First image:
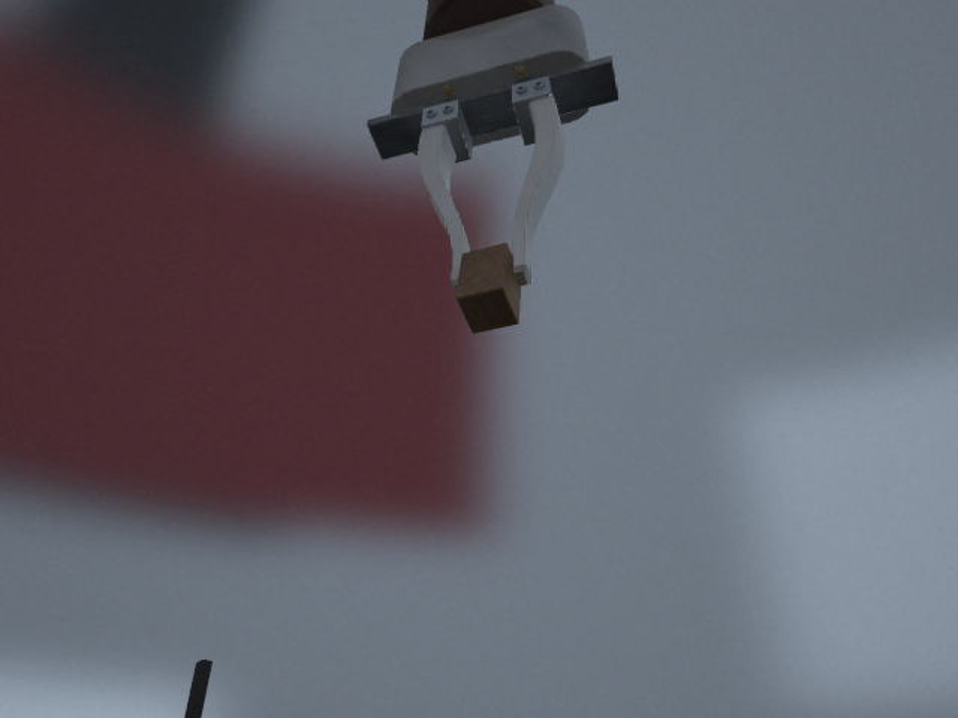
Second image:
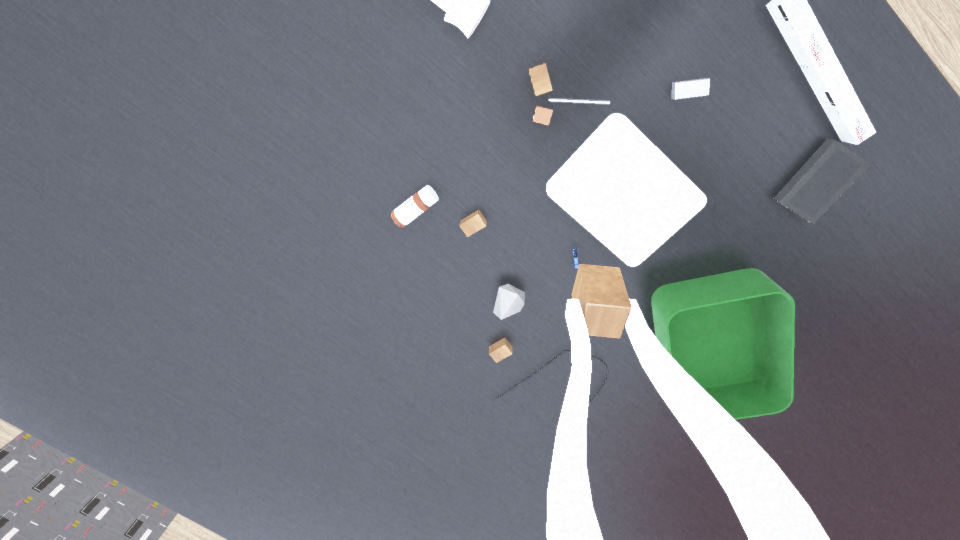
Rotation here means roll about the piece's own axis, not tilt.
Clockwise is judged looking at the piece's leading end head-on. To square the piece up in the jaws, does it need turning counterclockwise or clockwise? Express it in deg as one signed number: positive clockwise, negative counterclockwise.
4

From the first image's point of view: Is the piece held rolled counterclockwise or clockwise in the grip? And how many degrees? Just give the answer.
Counterclockwise, 4°
